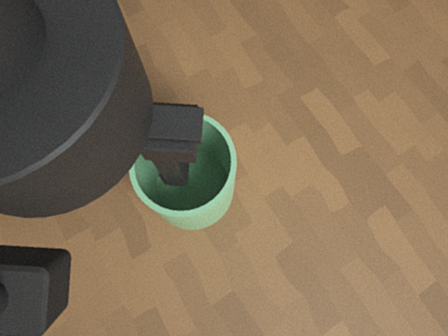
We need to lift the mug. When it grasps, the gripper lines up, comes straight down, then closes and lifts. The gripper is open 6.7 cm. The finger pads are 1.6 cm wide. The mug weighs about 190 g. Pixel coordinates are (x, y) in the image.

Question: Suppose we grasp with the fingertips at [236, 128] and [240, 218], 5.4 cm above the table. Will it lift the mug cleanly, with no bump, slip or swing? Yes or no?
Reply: No
